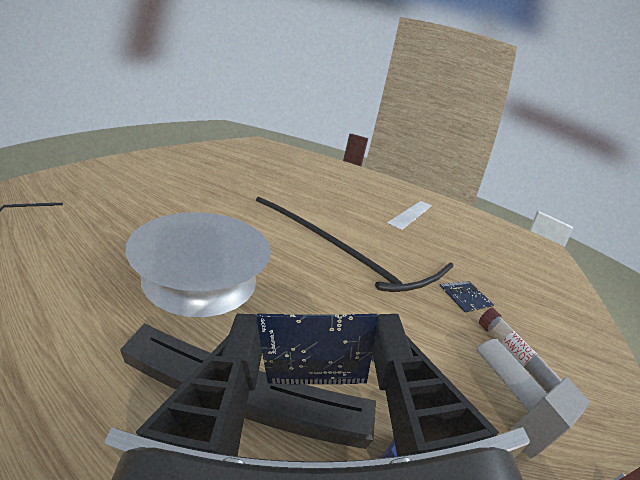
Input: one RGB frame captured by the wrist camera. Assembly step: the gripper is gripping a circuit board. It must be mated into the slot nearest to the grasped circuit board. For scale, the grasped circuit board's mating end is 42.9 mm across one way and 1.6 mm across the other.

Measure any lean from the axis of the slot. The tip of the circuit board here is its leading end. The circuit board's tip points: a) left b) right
b
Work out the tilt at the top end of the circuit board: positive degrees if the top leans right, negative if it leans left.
-12°
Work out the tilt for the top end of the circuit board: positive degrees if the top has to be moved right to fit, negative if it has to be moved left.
+12°
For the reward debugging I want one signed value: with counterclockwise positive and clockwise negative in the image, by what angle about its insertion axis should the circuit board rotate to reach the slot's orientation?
-10°
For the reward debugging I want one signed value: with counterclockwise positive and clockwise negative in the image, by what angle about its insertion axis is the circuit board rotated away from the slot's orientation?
10°
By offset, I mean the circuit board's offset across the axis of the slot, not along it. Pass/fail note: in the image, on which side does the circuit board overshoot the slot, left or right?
Left
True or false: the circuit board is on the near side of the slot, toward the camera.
False
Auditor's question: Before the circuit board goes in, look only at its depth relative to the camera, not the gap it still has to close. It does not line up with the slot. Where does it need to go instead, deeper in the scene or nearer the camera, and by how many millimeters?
Nearer the camera, 2 mm
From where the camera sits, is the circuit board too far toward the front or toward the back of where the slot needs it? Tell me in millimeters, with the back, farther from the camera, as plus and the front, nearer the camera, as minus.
+2 mm
